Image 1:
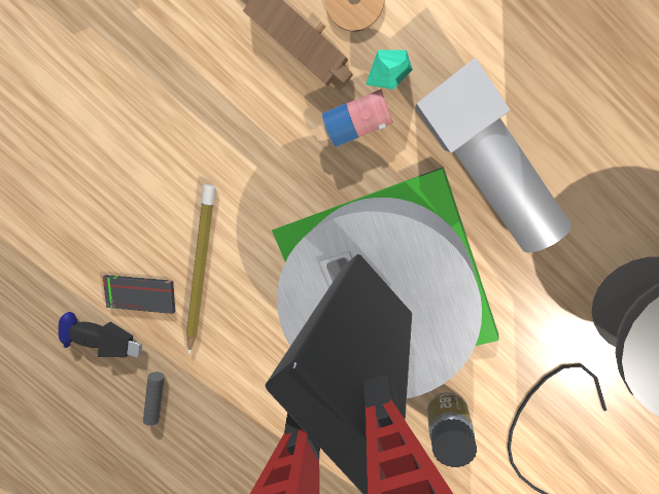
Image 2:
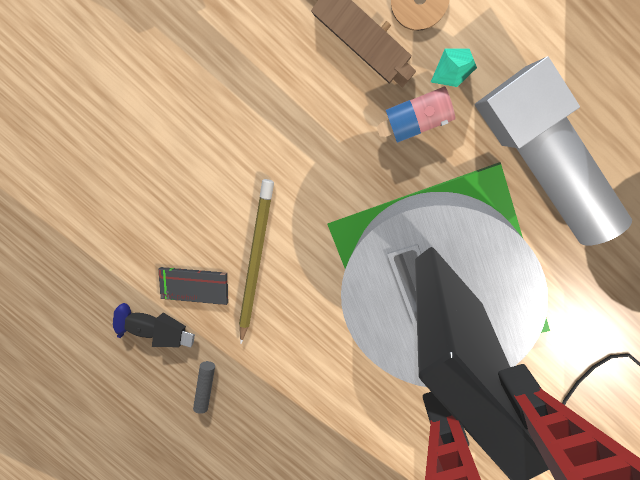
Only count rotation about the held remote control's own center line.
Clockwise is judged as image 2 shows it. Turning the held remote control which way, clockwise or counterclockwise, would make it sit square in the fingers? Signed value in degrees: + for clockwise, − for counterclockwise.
21
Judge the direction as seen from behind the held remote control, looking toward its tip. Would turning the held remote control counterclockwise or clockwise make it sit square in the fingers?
Clockwise
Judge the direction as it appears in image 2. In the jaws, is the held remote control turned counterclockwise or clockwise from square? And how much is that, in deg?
Counterclockwise, 21°
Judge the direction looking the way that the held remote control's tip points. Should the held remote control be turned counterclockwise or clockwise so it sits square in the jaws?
Clockwise
